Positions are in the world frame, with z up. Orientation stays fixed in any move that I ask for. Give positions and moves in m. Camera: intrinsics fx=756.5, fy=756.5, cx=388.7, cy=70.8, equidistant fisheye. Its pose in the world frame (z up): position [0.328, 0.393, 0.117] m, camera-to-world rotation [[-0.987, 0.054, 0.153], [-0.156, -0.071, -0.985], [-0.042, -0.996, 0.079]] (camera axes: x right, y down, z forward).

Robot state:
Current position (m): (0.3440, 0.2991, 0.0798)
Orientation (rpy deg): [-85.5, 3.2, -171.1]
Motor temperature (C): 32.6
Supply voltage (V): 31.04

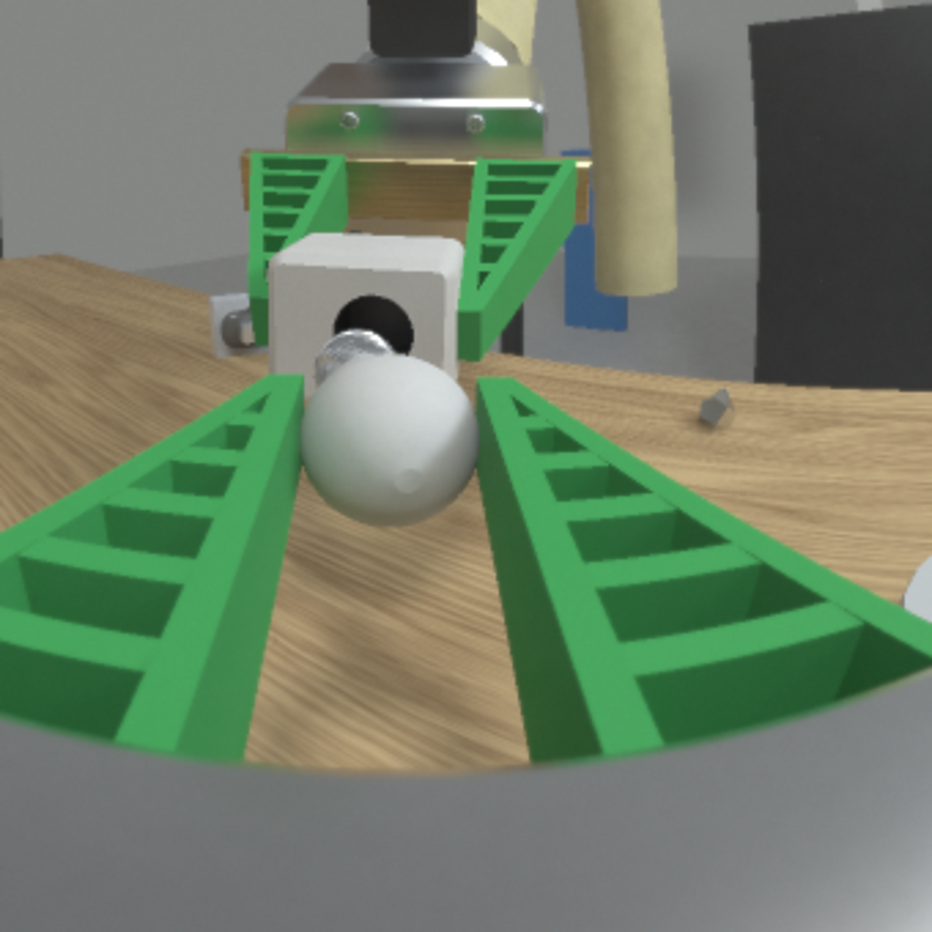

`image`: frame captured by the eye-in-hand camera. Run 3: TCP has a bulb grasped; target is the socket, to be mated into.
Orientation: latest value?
[-85.5, 3.2, -171.1]
